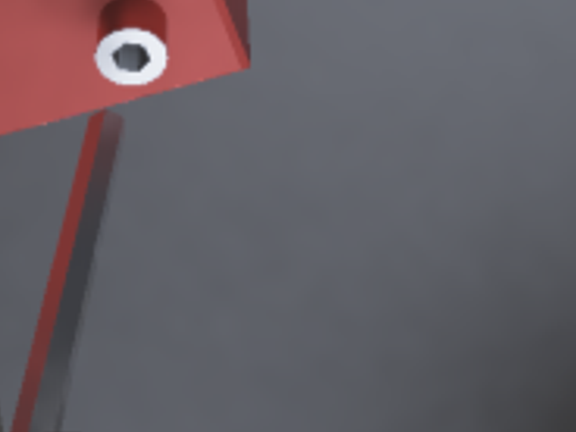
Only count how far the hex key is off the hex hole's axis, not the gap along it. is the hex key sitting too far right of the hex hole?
no
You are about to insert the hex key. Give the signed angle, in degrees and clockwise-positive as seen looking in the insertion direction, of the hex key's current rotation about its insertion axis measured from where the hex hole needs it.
+15°
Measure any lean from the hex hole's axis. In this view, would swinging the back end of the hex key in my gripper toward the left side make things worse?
Yes
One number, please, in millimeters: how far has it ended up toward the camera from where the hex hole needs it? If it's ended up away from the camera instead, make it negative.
-2 mm
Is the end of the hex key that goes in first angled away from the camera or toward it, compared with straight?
away
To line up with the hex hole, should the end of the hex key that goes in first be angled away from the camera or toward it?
toward
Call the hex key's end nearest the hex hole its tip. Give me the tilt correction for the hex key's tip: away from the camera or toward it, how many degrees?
Toward the camera, 2°
